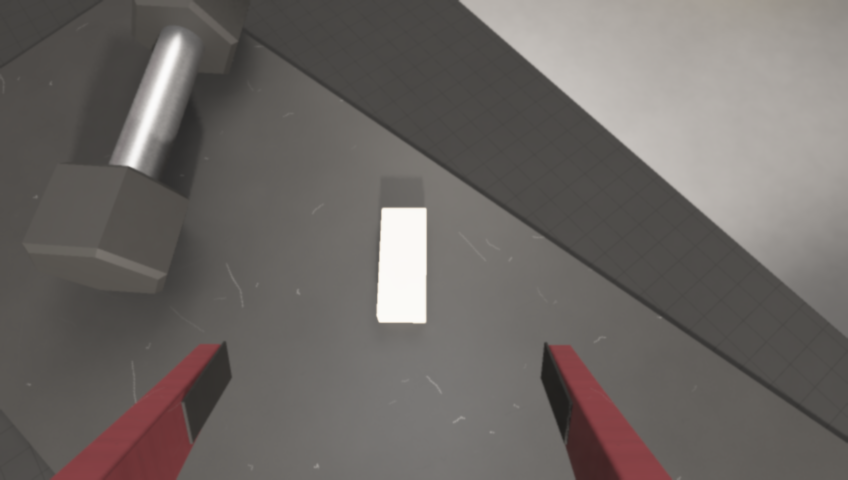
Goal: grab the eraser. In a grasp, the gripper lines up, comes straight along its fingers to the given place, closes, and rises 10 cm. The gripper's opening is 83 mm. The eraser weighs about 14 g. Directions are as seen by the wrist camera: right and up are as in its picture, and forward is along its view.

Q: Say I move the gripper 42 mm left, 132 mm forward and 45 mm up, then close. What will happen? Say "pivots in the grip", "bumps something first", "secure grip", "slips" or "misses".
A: bumps something first

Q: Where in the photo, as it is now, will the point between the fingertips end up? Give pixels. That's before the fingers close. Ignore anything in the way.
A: (326, 216)

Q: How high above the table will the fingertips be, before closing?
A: 8 mm
